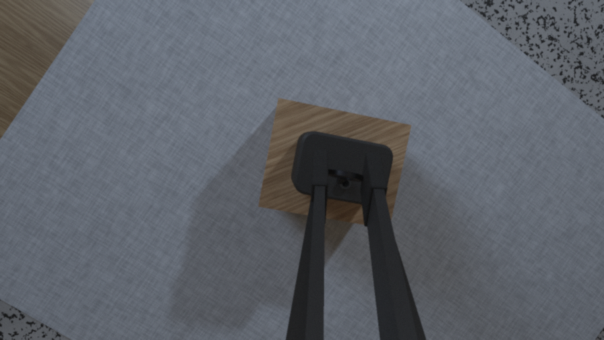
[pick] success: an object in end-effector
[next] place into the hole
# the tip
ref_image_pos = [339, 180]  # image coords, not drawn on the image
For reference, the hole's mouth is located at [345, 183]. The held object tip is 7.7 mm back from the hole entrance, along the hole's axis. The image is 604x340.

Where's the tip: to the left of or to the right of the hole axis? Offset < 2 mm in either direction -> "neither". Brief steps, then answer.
Tip at [339, 180], hole at [345, 183]
Gap along the axis ≈ 7.7 mm
Pushed straight in, it lands at [337, 179]
Its miss has a component of 8.6 px to the left
Scale that way ≈ 1.7 px/mm
Offset = 8.6 / 1.7 = 5.1 mm
=> left

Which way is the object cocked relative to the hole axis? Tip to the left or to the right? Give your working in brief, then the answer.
Tip at [339, 180]
30 mm back along its center line: [344, 176]
If it were straight, that would be at [352, 188]
The difference has a component of 7.6 px to the left
At about 2.09 px/mm, that's 7.6 / 2.09 = 3.6 mm
Its tail end leans asin(3.6 / 30) = 7° that way, so its tip points to the right
=> right

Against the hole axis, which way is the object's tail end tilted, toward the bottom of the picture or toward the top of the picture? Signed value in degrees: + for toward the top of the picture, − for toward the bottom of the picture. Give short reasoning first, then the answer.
Tip at [339, 180]
30 mm back along its center line: [344, 176]
If it were straight, that would be at [352, 188]
The difference has a component of 12.7 px toward the top of the picture
At about 2.1 px/mm, that's 12.7 / 2.1 = 6.0 mm
Its tail end leans asin(6.0 / 30) = 12° that way, so its tip points toward the bottom of the picture
=> 12

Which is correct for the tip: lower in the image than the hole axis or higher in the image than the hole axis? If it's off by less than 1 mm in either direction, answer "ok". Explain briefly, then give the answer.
Tip at [339, 180], hole at [345, 183]
Gap along the axis ≈ 7.7 mm
Pushed straight in, it lands at [337, 179]
Its miss has a component of 4.6 px toward the top of the picture
Scale that way ≈ 1.72 px/mm
Offset = 4.6 / 1.72 = 2.7 mm
=> higher
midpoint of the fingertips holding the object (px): [344, 171]
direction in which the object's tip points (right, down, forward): [0.03, 0.12, 0.99]
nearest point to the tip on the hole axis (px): [348, 185]
